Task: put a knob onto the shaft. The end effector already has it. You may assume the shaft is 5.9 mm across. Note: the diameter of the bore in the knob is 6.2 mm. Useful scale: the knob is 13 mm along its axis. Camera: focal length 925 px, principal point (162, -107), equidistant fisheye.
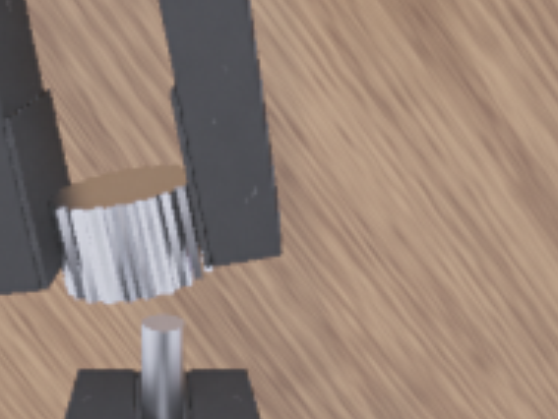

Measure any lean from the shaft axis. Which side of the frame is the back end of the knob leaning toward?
Left

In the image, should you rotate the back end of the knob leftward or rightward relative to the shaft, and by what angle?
Rightward, 12°

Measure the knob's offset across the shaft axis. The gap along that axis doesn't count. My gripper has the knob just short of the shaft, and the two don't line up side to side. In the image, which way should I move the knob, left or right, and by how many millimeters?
Right, 3.0 mm

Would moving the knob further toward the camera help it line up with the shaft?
Yes

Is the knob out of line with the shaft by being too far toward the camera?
No
